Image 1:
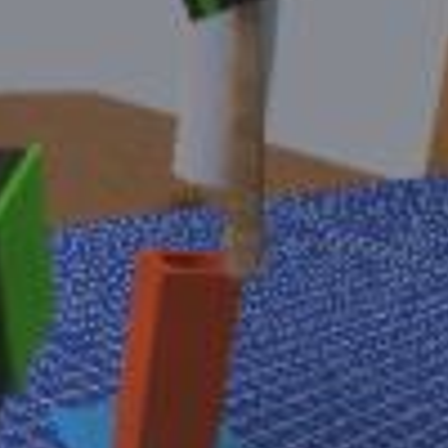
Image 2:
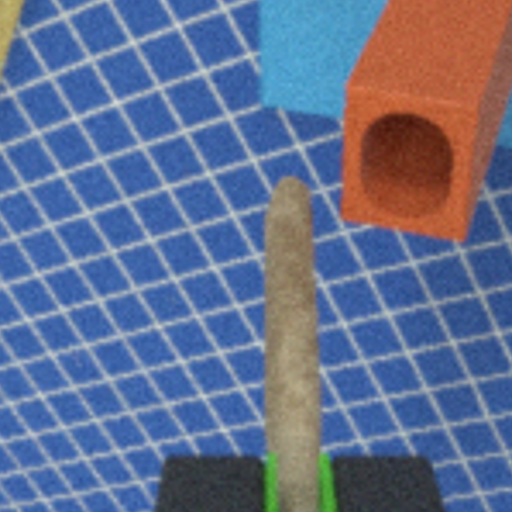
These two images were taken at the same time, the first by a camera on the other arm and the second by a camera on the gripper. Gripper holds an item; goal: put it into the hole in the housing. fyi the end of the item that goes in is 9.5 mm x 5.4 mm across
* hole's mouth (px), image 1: (190, 260)
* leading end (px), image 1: (243, 280)
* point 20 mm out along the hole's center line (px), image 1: (202, 183)
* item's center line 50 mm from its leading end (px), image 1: (246, 73)
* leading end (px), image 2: (287, 192)
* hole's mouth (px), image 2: (406, 166)
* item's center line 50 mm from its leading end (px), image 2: (293, 433)
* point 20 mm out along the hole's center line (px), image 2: (372, 249)
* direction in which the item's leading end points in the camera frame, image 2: [0.00, -0.71, 0.71]
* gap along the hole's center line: 1 mm
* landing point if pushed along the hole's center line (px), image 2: (288, 189)
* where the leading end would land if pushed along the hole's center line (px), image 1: (242, 283)

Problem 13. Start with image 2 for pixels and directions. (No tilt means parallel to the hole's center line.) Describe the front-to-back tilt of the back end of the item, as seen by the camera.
Leaning toward the camera

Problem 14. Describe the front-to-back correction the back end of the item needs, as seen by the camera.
Leaning away from the camera

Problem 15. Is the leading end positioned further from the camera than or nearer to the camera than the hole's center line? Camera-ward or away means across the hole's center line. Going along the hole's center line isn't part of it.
further

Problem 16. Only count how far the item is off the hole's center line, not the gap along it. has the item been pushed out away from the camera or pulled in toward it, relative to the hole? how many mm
pushed out away from the camera, 12 mm

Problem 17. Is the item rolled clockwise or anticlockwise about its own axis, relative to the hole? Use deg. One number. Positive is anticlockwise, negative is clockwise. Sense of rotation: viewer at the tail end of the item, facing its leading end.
-14

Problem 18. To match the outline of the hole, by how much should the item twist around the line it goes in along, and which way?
Anticlockwise, 14°.

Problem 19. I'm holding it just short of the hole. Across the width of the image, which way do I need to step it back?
To the right.

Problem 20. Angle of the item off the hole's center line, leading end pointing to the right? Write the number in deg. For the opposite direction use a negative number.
-15

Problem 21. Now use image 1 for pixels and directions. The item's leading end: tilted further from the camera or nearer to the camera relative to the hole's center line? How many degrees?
nearer, 15 degrees
